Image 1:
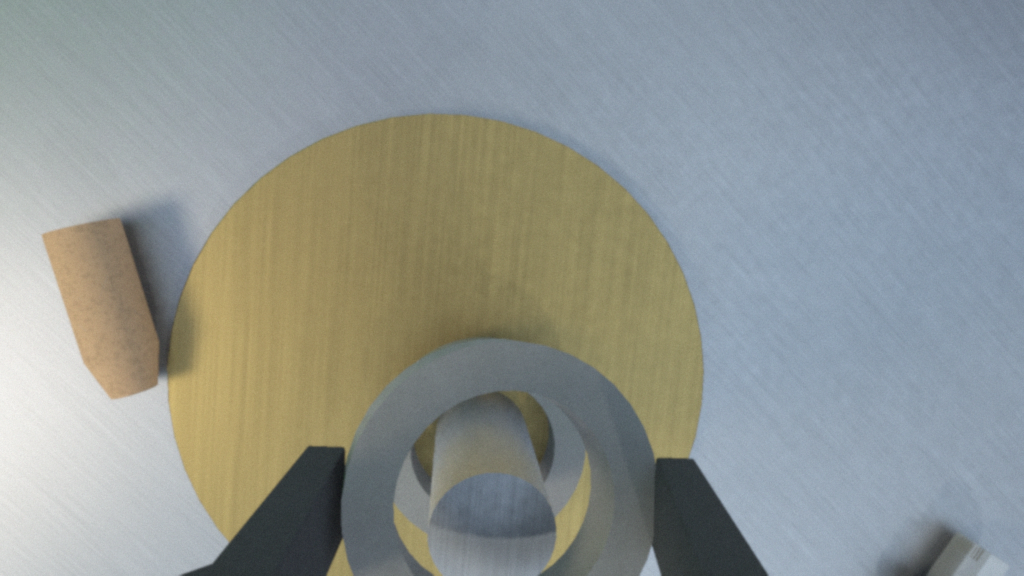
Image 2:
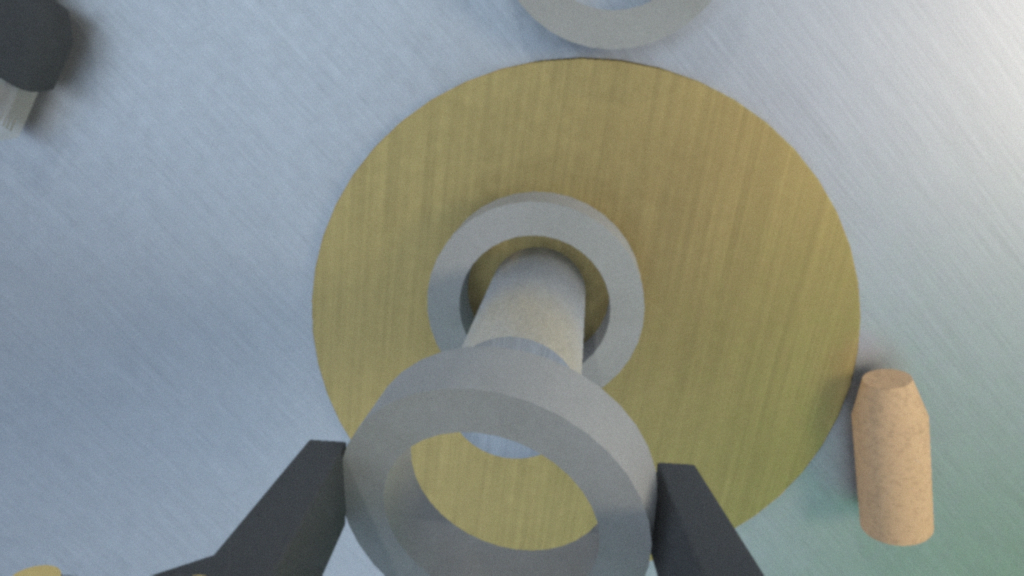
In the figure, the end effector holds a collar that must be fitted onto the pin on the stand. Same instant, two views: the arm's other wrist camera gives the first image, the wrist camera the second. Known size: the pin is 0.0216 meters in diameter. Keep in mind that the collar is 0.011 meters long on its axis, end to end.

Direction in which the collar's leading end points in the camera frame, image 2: [0.25, -0.44, 0.86]
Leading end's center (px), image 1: (493, 485)
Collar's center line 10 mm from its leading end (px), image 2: (490, 517)
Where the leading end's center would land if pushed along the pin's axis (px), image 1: (491, 474)
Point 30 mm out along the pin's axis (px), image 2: (485, 511)
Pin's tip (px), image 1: (492, 534)
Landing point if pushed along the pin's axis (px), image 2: (510, 456)
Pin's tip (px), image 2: (512, 399)
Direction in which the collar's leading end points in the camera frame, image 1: [-0.21, 0.03, 0.98]

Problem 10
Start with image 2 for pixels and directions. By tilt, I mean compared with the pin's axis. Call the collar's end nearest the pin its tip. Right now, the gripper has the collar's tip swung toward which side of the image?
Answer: Right

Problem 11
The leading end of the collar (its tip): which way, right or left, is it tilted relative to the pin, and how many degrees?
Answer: Right, 6°

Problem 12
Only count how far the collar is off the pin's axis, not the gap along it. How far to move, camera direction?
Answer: 10.3 mm toward the camera.

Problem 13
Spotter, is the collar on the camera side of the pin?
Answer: No
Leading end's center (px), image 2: (507, 473)

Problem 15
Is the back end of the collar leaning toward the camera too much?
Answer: No
